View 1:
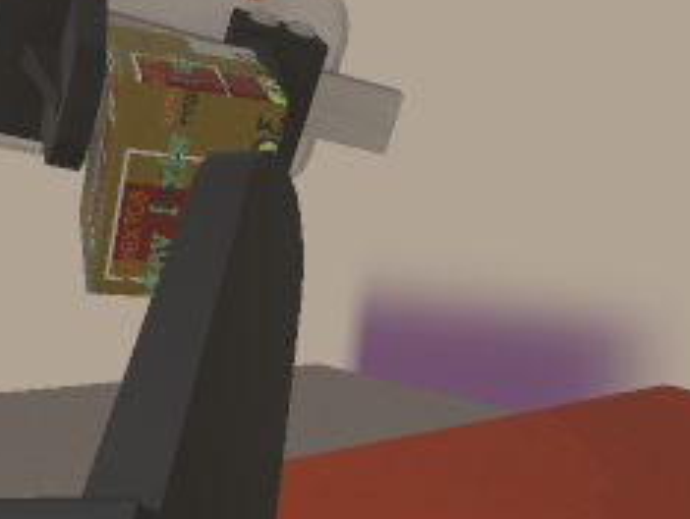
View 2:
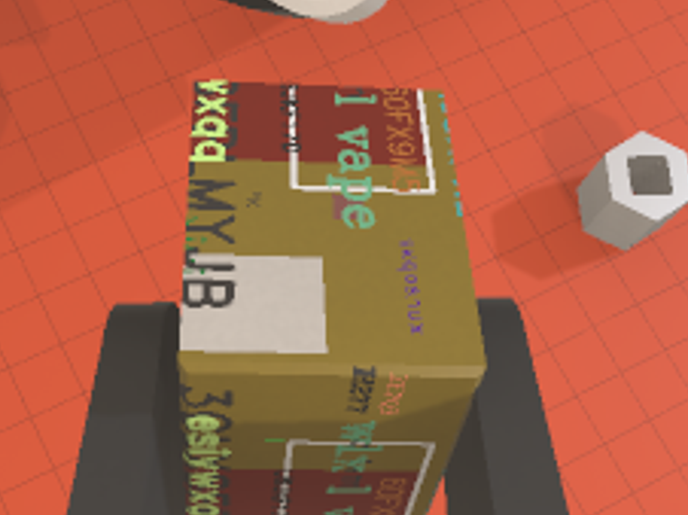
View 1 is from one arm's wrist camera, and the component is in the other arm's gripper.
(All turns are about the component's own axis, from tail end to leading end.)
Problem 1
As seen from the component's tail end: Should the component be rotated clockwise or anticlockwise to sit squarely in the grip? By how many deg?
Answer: Anticlockwise, 5°

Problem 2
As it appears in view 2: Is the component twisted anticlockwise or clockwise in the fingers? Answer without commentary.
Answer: Clockwise

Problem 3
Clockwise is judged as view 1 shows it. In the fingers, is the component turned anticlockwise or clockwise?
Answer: Anticlockwise
